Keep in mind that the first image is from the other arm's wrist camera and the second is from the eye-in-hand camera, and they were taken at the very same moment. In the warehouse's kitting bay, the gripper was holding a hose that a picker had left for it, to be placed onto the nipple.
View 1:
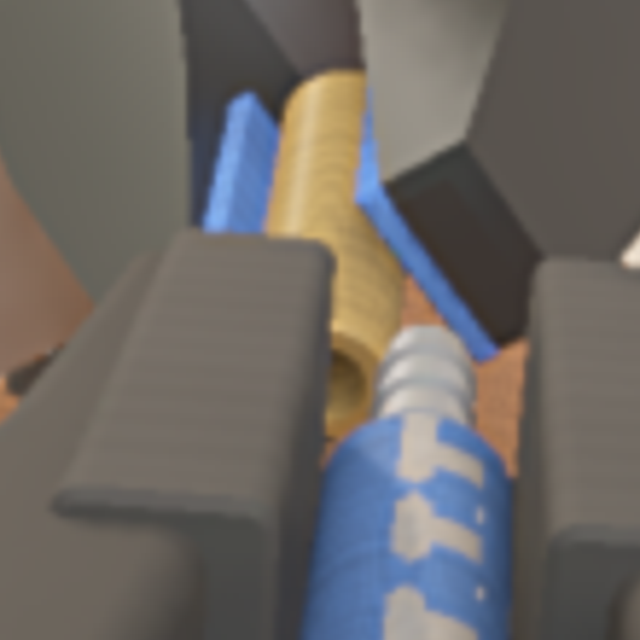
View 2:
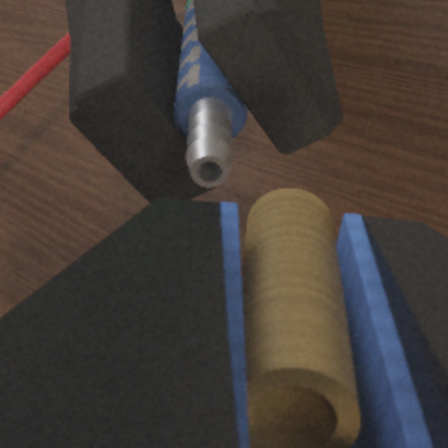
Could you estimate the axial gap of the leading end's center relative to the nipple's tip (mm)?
7 mm
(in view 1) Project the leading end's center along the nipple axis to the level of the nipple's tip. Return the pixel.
(306, 444)
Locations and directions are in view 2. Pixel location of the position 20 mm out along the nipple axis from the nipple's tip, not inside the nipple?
(206, 299)
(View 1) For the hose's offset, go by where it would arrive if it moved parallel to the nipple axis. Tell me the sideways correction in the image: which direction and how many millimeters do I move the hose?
Right, 6 mm
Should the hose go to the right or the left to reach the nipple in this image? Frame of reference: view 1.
The right
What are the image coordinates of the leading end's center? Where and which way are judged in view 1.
(316, 383)
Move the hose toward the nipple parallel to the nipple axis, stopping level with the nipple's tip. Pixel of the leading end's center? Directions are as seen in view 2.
(284, 188)
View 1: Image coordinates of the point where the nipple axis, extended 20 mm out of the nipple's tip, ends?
(440, 197)
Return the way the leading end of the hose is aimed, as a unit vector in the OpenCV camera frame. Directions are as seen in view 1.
[-0.02, 0.65, -0.76]
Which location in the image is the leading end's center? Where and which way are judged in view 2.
(289, 225)
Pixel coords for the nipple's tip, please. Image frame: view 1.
(427, 359)
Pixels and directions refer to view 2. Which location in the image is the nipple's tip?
(209, 171)
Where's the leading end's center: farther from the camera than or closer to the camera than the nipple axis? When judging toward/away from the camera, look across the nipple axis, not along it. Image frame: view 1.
Farther
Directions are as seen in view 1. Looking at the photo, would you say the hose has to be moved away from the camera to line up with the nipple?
No
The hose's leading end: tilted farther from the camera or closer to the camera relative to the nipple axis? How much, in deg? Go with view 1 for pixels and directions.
Farther, 9.6°
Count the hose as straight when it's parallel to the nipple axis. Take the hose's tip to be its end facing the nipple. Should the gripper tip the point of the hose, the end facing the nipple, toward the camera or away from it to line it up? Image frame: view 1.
Toward the camera
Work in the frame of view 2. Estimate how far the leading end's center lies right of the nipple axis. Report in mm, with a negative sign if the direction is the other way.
9
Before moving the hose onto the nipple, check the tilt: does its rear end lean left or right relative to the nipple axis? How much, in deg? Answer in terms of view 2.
Left, 4.3°
